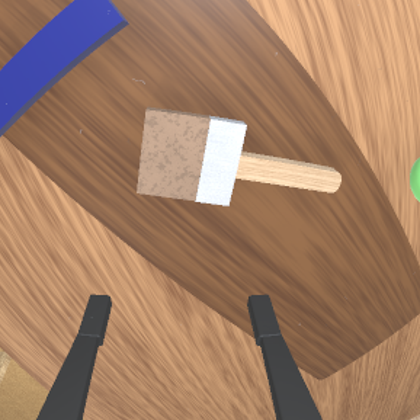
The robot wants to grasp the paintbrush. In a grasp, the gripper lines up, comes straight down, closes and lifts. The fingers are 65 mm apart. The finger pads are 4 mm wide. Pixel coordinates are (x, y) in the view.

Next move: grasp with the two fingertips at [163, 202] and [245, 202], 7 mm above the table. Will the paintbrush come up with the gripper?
No.
